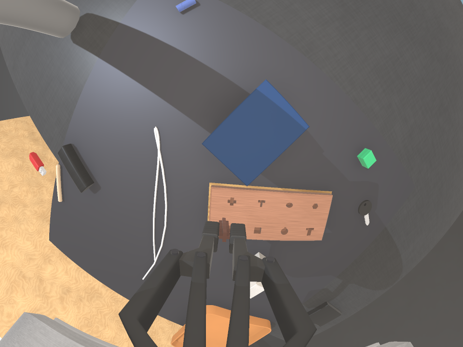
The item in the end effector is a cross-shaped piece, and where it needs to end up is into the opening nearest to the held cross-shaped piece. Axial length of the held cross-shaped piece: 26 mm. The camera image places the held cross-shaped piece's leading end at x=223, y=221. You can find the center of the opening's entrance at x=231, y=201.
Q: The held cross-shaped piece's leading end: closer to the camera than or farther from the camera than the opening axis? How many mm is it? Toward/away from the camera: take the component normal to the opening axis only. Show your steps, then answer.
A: Leading end at x=223, y=221, opening at x=231, y=201
Gap along the axis ≈ 42.6 mm
Pushed straight in, it lands at x=225, y=204
Its miss has a component of 3.1 px farther from the camera
Scale that way ≈ 0.9 px/mm
Offset = 3.1 / 0.9 = 3.4 mm
=> farther, 3.4 mm

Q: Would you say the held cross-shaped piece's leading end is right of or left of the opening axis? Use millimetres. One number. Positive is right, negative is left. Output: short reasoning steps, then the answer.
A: Leading end at x=223, y=221, opening at x=231, y=201
Gap along the axis ≈ 42.6 mm
Pushed straight in, it lands at x=225, y=204
Its miss has a component of 6.5 px left
Scale that way ≈ 0.96 px/mm
Offset = 6.5 / 0.96 = 6.8 mm
=> -6.8

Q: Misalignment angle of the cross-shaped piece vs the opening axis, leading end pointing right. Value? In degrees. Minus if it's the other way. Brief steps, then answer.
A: Leading end at x=223, y=221
20 mm back along its center line: x=224, y=233
If it were straight, that would be at x=222, y=233
The difference has a component of 1.8 px right
At about 1.33 px/mm, that's 1.8 / 1.33 = 1.4 mm
Its back end leans asin(1.4 / 20) = 4° that way, so its leading end points left
=> -4

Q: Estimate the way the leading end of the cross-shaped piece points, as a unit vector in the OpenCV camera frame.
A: [-0.06, -0.21, 0.98]

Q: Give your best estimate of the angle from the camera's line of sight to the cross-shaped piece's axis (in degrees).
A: 26°
